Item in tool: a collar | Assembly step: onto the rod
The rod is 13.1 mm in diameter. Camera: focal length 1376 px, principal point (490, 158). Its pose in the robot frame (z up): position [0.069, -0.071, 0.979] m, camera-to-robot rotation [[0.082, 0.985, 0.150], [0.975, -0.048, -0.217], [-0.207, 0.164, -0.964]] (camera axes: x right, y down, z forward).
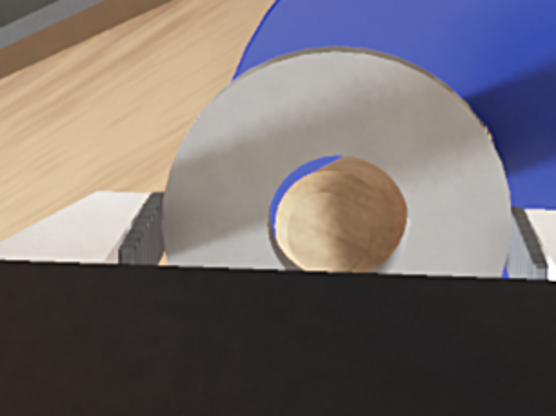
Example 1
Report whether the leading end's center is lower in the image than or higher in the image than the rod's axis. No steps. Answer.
higher
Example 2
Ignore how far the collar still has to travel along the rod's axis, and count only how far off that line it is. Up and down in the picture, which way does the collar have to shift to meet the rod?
Down
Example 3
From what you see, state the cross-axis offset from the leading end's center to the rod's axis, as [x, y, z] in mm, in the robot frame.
[3.3, -3.4, 0.0]
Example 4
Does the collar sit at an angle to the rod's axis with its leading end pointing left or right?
left
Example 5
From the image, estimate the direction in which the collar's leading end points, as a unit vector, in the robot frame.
[-0.08, -0.29, -0.95]
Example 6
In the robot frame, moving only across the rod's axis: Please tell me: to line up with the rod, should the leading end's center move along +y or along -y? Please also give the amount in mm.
-y, 3.4 mm
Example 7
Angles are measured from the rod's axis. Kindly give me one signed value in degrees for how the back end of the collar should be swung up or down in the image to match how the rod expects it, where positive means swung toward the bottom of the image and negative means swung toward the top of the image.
-3°
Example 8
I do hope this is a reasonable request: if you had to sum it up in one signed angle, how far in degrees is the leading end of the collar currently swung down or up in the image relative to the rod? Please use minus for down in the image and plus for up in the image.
+3°
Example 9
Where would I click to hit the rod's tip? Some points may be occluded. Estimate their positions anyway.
(327, 234)
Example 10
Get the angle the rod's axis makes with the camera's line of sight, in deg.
23°
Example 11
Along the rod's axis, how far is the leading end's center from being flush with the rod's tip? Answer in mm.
5.2 mm
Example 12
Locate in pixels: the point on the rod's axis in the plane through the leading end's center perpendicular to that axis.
(311, 246)
